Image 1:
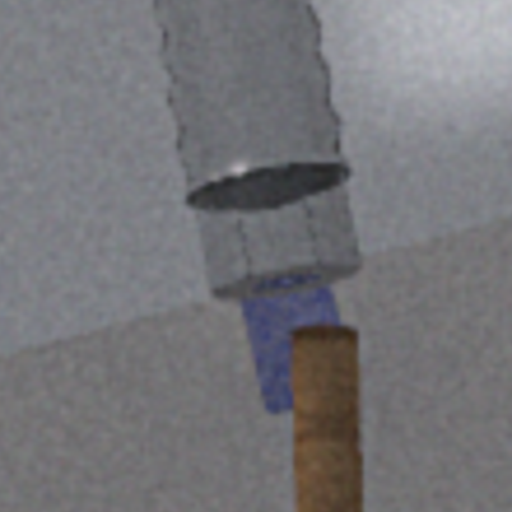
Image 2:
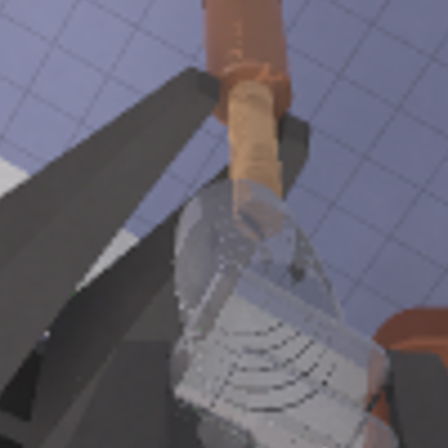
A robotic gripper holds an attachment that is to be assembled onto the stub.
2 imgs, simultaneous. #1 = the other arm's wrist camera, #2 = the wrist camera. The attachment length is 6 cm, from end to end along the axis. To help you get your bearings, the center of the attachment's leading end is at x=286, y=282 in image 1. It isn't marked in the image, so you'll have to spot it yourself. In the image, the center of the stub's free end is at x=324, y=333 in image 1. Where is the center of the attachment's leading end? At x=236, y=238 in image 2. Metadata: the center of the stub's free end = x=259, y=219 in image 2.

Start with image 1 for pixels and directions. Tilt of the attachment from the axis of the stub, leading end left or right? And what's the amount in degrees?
10° right
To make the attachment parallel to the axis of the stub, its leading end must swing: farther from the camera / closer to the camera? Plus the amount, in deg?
23° farther
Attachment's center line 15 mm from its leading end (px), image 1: x=257, y=132
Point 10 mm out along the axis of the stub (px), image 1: x=321, y=228
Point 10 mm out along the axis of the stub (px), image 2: x=264, y=276
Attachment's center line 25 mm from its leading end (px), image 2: x=258, y=310
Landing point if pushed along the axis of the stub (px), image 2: x=234, y=210
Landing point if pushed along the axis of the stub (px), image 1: x=287, y=334
